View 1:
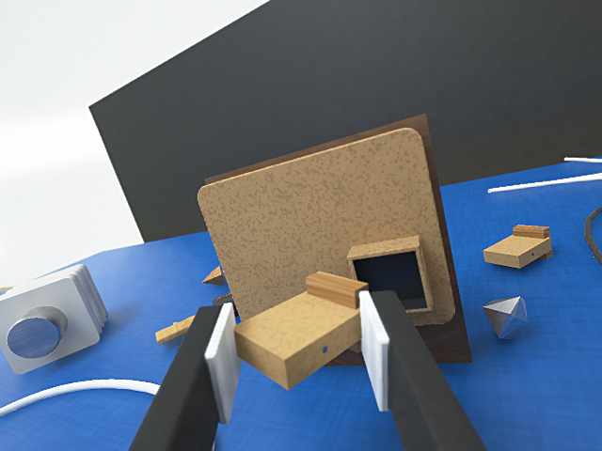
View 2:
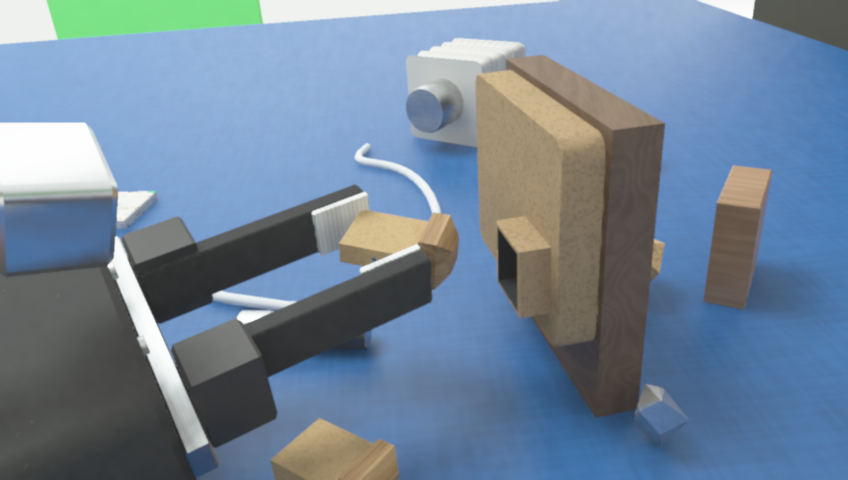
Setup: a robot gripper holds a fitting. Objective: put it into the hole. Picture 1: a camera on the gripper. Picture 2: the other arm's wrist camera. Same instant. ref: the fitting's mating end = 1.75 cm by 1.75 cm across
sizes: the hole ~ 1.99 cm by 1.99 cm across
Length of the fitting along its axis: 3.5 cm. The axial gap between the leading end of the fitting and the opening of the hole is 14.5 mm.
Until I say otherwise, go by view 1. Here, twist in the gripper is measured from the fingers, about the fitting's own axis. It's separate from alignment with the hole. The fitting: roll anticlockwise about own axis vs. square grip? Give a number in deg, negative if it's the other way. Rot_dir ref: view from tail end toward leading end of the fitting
1
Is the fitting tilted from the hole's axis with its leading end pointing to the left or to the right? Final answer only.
Right
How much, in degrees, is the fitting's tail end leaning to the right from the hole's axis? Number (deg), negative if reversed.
-28
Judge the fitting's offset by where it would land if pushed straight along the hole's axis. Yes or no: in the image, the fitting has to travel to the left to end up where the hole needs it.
No
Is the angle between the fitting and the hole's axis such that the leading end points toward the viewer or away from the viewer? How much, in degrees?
5° toward
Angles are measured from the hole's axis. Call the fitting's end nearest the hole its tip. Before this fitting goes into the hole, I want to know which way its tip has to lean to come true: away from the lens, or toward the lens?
Away from the lens
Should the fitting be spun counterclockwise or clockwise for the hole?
Counterclockwise
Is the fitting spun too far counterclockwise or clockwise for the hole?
Clockwise
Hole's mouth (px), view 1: (389, 283)
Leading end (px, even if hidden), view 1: (353, 300)
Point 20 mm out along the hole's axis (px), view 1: (383, 316)
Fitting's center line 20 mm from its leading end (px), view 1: (304, 328)
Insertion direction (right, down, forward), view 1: [0.32, -0.31, 0.90]
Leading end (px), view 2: (455, 254)
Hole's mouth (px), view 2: (507, 268)
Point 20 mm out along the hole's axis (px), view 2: (444, 278)
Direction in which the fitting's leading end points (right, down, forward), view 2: [0.96, 0.18, -0.20]
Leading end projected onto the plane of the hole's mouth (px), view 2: (498, 247)
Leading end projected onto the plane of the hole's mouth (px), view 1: (360, 279)
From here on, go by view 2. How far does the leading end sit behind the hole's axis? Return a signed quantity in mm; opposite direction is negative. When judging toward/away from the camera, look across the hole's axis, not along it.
6.1
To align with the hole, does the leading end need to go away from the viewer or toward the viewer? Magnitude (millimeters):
6.1 mm toward
